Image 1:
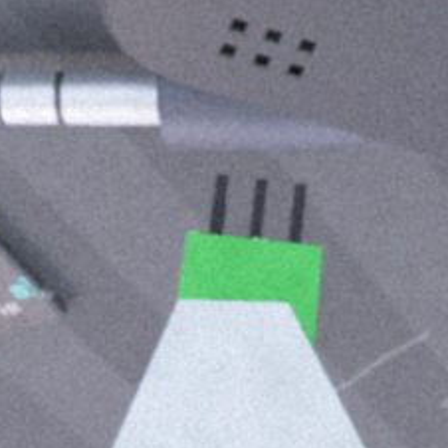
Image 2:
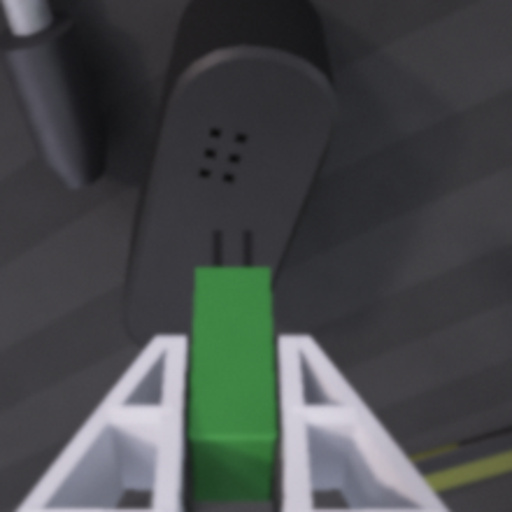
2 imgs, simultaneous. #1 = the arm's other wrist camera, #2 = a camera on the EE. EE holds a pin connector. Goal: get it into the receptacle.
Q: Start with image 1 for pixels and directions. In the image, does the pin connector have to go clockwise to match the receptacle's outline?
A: Yes.
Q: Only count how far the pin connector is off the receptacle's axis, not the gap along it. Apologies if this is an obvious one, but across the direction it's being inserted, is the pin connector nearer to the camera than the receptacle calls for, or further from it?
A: nearer
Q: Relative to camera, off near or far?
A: Near
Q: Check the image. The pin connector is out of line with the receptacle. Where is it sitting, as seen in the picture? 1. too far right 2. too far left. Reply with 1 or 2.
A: 1
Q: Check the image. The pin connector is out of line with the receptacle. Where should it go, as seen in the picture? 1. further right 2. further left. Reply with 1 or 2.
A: 2
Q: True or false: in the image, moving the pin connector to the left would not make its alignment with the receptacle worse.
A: True
